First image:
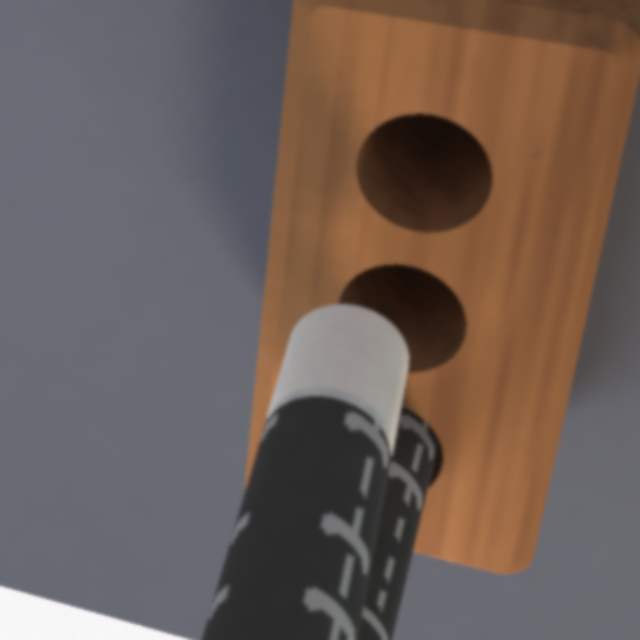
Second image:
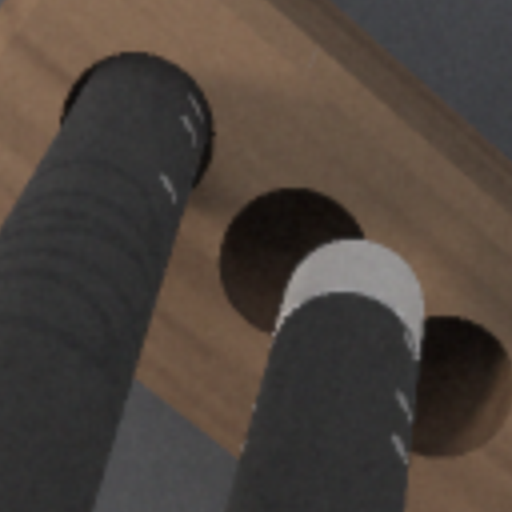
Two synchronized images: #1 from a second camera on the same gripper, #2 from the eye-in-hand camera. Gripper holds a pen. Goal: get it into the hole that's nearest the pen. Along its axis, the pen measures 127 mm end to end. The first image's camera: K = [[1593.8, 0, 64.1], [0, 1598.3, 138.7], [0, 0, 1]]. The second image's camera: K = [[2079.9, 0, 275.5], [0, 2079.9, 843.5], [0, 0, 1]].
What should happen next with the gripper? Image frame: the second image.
Tilt the pen's tail end 3 deg to the right, pivoting on its leading end. Shift the pen 4.5 mm to the left. Then guide it straight in.
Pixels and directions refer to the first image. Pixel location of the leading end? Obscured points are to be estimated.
(350, 346)
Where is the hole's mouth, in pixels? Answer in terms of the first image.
(401, 319)
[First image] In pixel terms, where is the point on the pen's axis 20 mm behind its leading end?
(310, 513)
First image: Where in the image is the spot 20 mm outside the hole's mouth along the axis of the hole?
(358, 461)
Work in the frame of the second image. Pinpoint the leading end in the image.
(354, 304)
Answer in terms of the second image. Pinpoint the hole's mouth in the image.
(294, 264)
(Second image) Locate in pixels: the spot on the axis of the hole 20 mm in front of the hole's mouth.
(285, 345)
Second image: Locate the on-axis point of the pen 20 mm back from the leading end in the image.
(336, 404)
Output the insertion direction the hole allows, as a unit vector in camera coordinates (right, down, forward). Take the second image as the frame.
[0.04, -0.51, 0.86]
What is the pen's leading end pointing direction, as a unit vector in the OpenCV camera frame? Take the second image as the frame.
[0.09, -0.52, 0.85]
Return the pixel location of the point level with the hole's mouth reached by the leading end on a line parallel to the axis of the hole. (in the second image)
(355, 264)
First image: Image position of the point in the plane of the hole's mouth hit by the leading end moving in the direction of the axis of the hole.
(373, 279)
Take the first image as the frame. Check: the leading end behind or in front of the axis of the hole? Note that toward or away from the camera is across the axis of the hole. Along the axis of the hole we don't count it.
in front
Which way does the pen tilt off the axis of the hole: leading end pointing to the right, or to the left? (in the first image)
left
